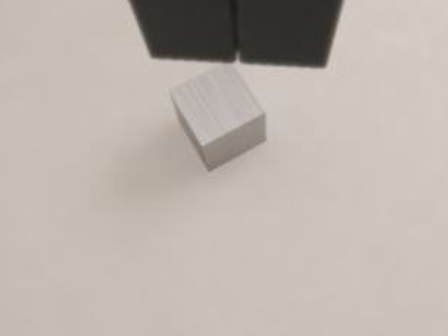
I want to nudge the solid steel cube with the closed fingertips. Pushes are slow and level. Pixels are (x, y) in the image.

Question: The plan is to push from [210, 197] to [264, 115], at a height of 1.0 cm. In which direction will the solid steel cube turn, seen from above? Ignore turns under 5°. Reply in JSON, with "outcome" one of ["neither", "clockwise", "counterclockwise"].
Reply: {"outcome": "counterclockwise"}
